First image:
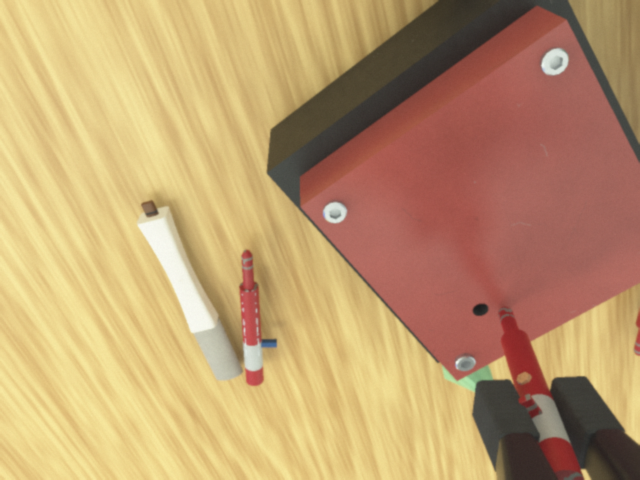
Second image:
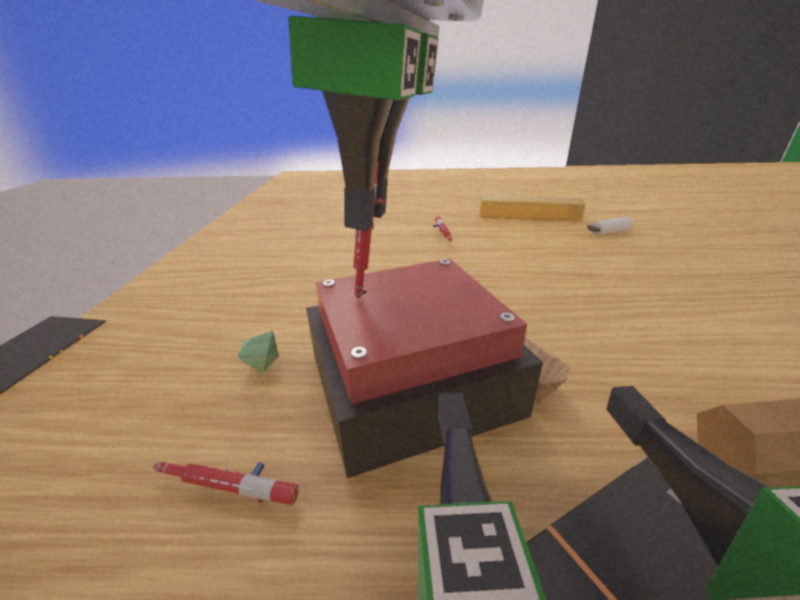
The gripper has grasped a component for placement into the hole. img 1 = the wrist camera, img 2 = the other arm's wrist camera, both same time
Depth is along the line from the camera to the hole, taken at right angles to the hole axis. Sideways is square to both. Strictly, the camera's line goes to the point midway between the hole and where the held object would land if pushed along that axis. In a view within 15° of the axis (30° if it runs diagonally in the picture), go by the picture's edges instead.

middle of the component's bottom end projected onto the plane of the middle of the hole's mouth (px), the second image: (358, 298)
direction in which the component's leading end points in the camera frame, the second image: [-0.12, 0.90, 0.41]
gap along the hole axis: 1 mm
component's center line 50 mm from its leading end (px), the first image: (556, 461)
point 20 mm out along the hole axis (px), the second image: (358, 250)
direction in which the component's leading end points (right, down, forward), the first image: [0.10, -0.42, 0.90]
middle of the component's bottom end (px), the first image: (504, 309)
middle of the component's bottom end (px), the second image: (358, 297)
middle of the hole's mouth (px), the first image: (480, 309)
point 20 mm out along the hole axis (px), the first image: (505, 365)
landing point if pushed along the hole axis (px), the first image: (503, 307)
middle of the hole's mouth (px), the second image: (362, 292)
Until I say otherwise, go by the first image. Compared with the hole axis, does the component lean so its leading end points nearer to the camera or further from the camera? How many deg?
further, 9.3 degrees
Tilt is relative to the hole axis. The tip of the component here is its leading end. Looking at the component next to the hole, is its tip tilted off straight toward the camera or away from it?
Its tip is tilted off away from the camera.
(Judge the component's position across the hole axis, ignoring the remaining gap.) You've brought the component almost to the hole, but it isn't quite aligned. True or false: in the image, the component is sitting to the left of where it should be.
False
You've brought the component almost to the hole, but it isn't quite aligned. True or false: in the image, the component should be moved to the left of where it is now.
True
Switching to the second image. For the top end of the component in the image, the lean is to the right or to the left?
right
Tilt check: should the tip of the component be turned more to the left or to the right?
right
